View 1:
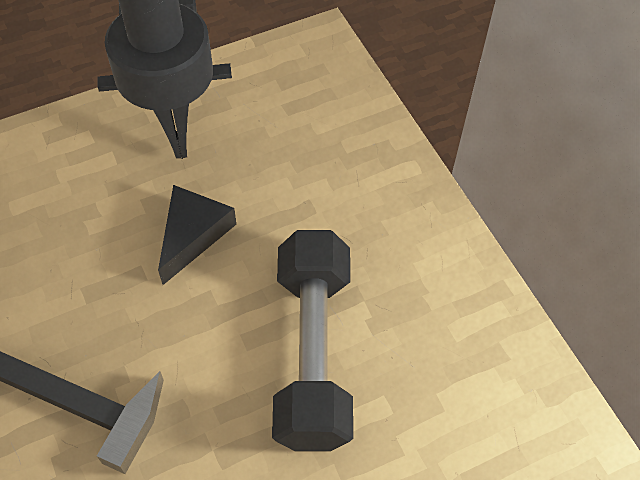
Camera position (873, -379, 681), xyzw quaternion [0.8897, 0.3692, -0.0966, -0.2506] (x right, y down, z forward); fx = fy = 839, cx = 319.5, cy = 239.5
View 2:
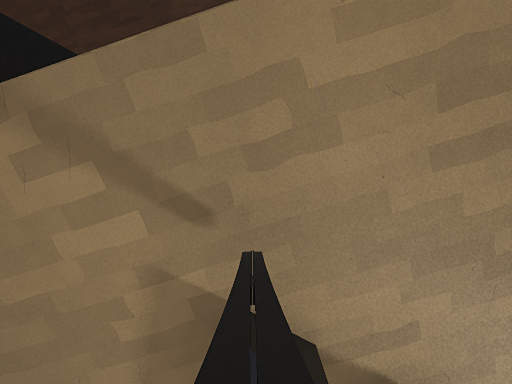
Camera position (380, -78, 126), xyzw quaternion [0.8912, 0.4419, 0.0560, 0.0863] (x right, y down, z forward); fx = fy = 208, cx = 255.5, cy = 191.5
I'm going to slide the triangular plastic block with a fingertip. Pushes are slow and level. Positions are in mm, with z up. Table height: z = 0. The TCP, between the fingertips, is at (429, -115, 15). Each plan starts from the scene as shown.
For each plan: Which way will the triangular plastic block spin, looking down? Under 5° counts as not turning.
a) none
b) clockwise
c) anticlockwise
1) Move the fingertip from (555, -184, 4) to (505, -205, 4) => b
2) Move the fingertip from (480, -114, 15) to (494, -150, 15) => a
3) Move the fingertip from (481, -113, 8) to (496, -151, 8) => a
